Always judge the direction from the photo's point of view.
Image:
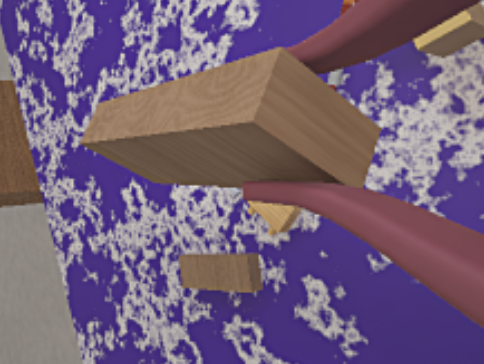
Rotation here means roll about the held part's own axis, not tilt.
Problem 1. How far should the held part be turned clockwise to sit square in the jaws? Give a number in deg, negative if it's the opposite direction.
-26.2
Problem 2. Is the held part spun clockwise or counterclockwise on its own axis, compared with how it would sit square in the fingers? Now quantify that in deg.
26.2° clockwise
